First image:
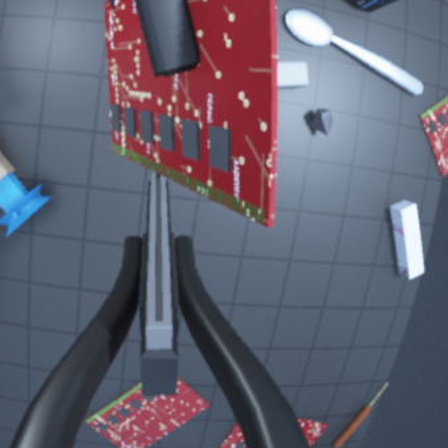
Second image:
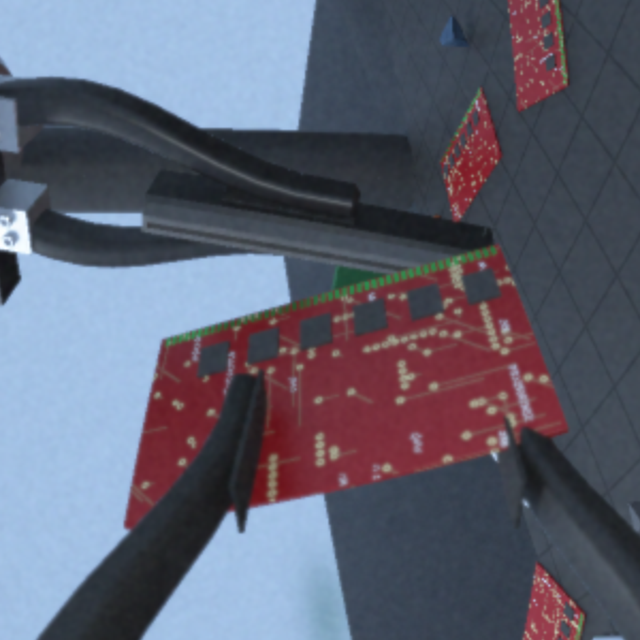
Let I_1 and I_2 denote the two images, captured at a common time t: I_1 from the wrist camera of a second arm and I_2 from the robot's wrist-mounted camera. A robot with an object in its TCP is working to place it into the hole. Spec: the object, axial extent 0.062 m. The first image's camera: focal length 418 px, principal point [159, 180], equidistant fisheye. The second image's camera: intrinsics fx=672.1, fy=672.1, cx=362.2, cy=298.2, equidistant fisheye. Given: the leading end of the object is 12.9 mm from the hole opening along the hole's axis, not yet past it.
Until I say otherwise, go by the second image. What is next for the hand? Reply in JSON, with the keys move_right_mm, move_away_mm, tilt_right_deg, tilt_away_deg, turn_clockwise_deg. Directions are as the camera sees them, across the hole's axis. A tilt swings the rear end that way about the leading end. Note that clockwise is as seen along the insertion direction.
{"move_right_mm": -3.9, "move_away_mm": -3.6, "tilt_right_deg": -7, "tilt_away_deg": 2, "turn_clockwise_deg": 27}

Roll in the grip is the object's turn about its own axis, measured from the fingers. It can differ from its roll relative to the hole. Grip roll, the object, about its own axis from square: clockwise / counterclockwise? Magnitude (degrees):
Counterclockwise, 15 degrees
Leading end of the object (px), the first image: [169, 178]
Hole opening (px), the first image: [158, 219]
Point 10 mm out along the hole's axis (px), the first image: [158, 191]
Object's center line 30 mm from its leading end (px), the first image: [165, 83]
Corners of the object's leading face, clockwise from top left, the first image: [114, 152], [118, 152], [266, 223], [261, 225]
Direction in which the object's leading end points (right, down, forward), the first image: [0.04, 0.96, 0.29]
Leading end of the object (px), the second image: [323, 295]
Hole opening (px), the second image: [315, 253]
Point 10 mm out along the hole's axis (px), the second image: [311, 275]
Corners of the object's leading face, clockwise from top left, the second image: [169, 336], [489, 246], [490, 251], [172, 340]
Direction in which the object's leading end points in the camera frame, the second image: [-0.07, -0.62, 0.78]
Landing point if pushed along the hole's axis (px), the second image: [327, 266]
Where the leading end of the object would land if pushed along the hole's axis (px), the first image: [169, 213]
